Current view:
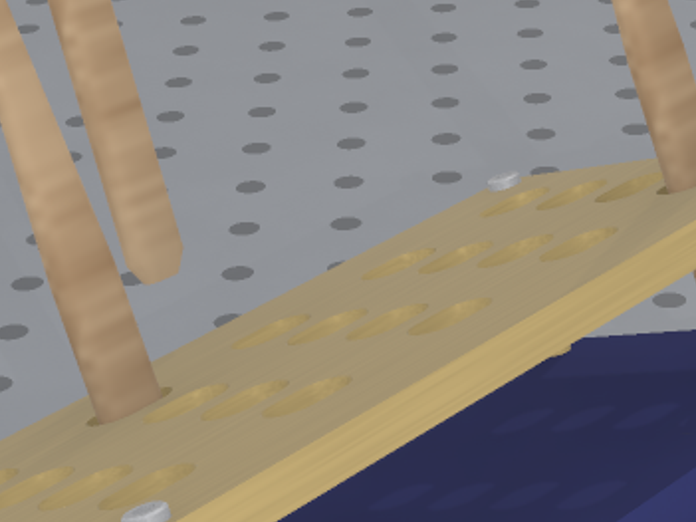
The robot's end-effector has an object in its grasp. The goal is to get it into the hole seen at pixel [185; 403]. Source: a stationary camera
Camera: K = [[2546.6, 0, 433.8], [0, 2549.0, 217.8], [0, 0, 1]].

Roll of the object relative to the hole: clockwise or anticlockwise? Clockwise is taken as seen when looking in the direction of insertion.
anticlockwise

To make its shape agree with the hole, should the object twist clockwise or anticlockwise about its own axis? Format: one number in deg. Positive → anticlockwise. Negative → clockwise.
-7.2

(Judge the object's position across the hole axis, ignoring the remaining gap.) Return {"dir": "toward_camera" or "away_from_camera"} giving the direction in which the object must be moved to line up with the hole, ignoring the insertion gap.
{"dir": "toward_camera"}

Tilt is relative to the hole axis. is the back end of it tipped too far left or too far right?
right

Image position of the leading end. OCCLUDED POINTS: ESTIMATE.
(161, 278)

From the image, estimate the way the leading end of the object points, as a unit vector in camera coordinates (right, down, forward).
[0.27, 0.95, 0.15]

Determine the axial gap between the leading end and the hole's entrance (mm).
12

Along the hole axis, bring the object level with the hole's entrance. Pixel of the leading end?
(183, 341)

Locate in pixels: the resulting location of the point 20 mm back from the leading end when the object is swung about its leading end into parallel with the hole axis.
(124, 172)

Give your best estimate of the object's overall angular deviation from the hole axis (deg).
3.2
